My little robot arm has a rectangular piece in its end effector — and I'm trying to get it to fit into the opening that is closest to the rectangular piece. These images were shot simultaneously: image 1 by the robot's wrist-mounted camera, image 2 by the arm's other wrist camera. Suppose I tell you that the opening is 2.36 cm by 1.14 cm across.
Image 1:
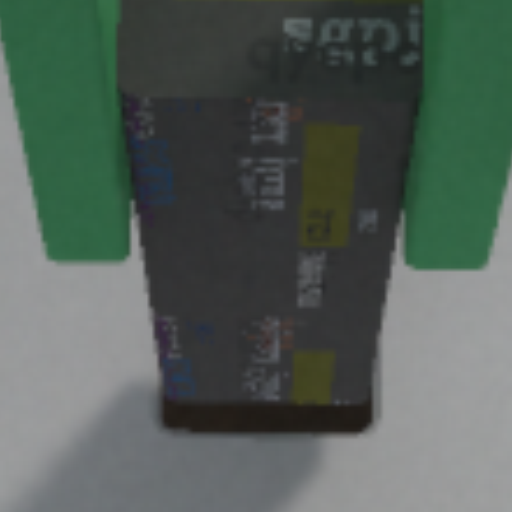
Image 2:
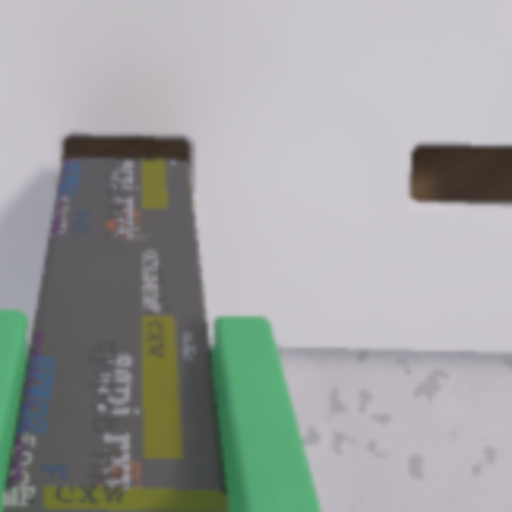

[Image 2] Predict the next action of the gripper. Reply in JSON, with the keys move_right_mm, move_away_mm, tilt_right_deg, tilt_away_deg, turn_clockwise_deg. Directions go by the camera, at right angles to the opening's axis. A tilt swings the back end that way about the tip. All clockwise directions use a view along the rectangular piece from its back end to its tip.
{"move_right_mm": 0.0, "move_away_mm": 0.2, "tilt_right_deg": 0, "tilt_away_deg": 0, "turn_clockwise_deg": 0}
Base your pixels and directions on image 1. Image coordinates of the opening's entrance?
(266, 381)
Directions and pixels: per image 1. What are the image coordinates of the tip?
(266, 357)
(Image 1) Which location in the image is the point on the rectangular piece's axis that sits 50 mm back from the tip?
(268, 165)
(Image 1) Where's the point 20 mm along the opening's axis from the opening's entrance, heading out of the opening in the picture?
(267, 320)
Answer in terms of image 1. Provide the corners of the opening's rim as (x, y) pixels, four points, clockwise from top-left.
(161, 329), (373, 333), (372, 432), (158, 428)
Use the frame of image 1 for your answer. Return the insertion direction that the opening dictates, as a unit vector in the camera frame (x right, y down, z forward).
[-0.01, 0.18, 0.98]
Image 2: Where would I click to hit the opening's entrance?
(125, 168)
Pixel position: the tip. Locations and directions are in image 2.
(125, 187)
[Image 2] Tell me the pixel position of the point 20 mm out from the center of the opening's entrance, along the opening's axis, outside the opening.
(124, 225)
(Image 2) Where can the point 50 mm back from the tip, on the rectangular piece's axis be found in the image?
(119, 379)
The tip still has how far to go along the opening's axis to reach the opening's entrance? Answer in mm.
7.5 mm
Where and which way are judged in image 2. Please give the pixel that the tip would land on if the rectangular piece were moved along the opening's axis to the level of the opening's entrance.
(125, 167)
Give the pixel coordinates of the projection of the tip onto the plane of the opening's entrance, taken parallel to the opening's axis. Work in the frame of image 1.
(266, 379)
